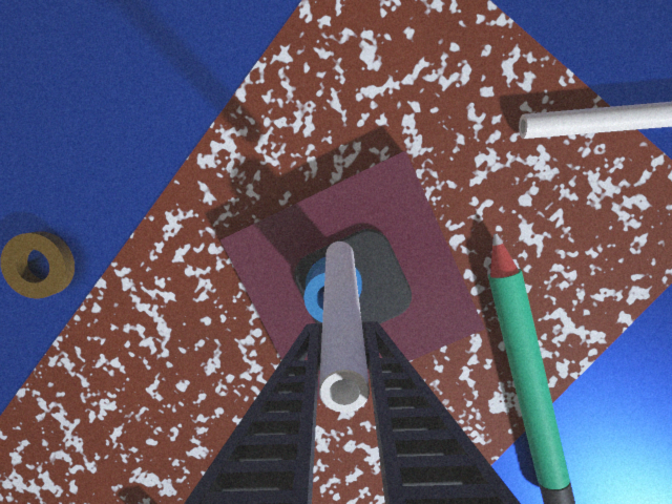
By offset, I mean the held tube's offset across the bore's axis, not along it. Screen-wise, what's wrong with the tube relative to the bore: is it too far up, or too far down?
It's too far up on the screen.
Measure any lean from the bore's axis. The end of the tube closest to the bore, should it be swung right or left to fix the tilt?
It should be swung right.
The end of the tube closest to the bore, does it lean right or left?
It leans left.
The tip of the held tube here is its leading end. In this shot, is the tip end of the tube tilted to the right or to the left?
It's tilted to the left.
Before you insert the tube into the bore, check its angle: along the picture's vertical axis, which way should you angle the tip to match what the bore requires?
Down
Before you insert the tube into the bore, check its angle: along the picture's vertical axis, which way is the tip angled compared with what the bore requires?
Up
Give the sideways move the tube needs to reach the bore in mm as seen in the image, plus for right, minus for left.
-4 mm
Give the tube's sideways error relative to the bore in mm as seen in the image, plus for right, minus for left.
+4 mm
